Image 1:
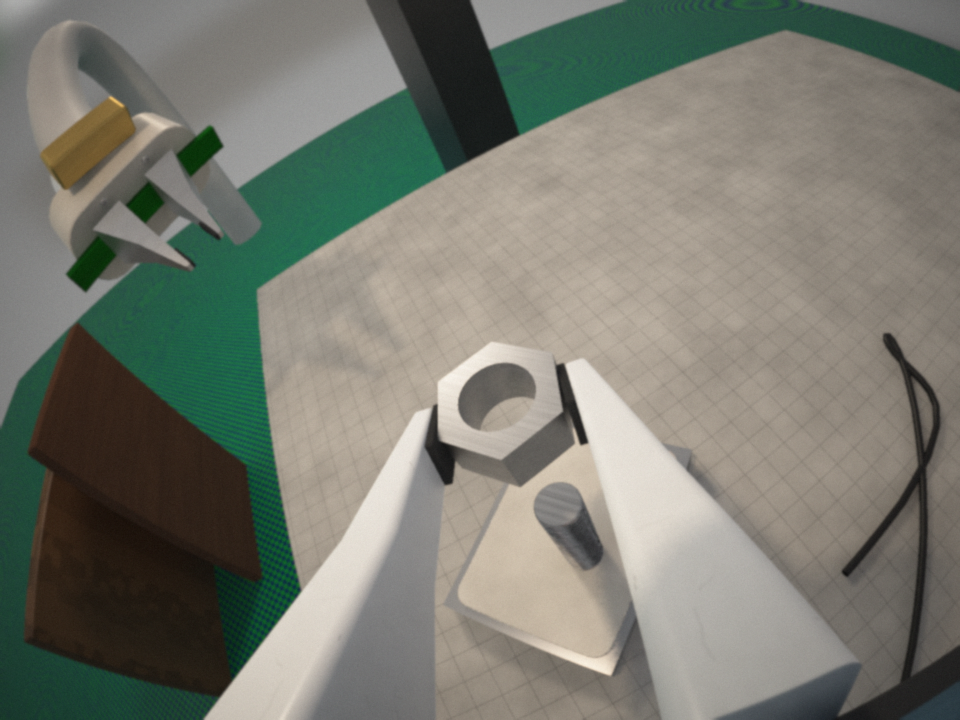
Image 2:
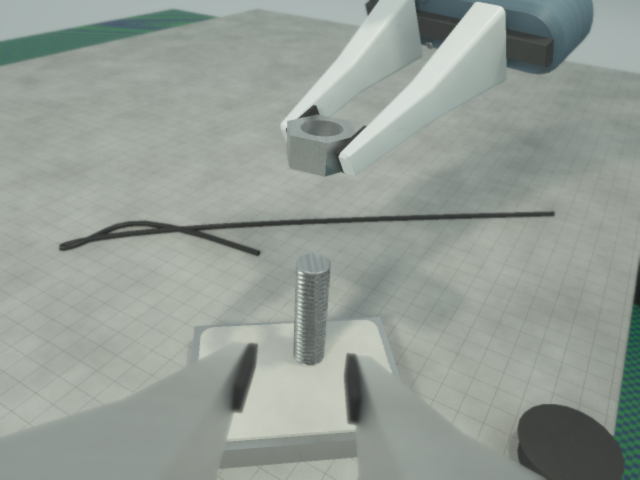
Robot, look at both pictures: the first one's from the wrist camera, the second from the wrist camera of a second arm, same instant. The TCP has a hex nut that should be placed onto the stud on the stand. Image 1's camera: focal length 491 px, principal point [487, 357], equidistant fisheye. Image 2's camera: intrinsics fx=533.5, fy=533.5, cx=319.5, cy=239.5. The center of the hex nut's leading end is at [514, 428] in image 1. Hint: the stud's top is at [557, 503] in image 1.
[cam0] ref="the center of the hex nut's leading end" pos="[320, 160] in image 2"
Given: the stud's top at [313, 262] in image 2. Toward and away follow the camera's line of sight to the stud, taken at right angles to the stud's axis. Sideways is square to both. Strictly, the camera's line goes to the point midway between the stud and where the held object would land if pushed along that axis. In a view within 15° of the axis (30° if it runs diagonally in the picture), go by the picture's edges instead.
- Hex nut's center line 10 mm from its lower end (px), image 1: [504, 410]
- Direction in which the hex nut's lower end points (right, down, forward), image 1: [0.32, 0.60, 0.73]
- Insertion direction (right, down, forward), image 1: [0.32, 0.61, 0.73]
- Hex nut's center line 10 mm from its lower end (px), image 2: [321, 141]
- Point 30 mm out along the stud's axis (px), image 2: [315, 216]
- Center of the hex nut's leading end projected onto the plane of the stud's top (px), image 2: [314, 261]
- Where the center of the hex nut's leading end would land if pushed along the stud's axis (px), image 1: [559, 506]

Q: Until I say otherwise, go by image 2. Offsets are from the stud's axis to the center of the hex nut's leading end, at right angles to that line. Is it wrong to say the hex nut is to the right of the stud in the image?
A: No

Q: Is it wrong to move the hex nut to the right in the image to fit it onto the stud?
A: Yes
